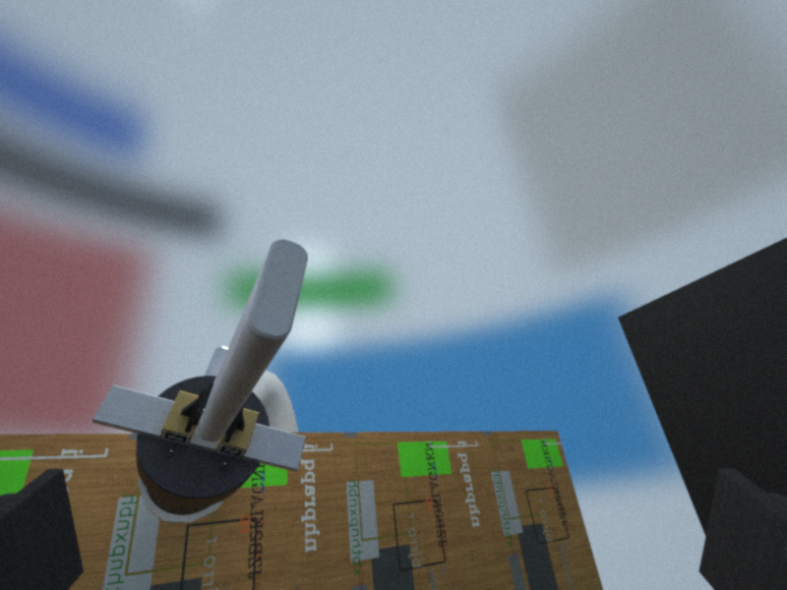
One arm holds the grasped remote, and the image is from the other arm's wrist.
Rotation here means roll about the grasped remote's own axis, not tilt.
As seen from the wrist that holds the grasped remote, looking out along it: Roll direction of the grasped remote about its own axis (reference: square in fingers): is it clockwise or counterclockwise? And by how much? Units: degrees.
Clockwise, 4°
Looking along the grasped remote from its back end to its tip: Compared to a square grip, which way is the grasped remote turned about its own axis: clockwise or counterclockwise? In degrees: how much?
Clockwise, 4°
